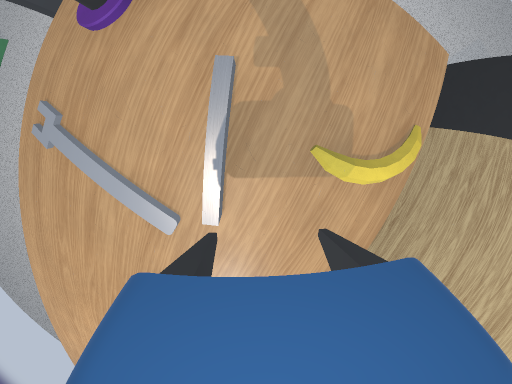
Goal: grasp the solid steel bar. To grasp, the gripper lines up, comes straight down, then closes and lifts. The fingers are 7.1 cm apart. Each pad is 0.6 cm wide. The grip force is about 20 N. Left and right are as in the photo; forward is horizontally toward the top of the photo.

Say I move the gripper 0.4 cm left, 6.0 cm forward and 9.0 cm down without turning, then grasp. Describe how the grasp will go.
A finger hits the solid steel bar on the way in.
